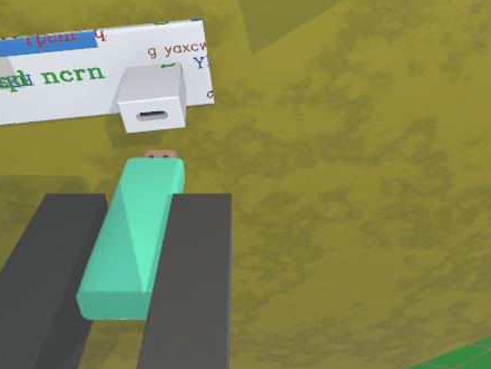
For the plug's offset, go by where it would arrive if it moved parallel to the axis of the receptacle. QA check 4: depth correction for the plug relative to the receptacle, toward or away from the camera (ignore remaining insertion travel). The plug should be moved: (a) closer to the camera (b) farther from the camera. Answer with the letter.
a
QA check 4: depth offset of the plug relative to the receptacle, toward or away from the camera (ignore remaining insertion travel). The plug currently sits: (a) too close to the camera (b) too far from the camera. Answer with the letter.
b
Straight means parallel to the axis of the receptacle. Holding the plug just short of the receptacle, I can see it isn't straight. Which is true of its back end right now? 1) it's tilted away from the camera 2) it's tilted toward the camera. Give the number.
2
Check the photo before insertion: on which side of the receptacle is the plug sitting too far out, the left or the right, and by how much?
The right, 4 mm
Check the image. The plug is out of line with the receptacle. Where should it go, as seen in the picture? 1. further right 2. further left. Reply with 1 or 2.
2
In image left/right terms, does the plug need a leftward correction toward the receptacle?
Yes
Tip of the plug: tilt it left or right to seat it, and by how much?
Left by 6°
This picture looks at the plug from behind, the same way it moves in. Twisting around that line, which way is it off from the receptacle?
Clockwise.
